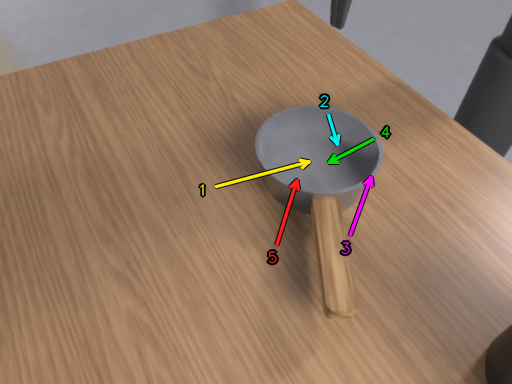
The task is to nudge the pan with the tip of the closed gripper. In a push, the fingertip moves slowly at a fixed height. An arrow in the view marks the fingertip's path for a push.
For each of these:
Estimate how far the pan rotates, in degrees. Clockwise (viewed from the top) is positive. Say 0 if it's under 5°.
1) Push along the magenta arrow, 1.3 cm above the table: -25
